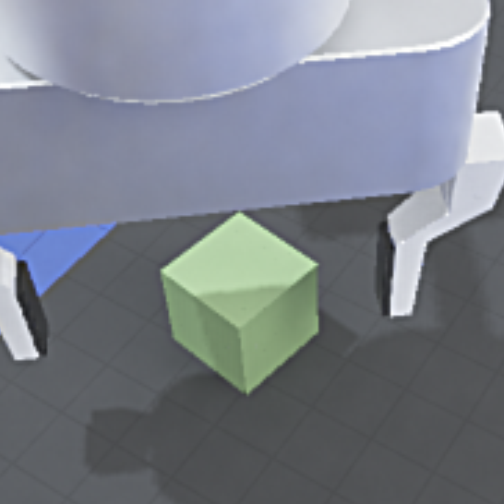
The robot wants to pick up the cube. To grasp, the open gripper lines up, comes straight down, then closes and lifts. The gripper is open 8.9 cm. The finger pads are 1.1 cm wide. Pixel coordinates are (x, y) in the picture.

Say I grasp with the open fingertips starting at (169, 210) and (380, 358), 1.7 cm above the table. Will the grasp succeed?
Yes.
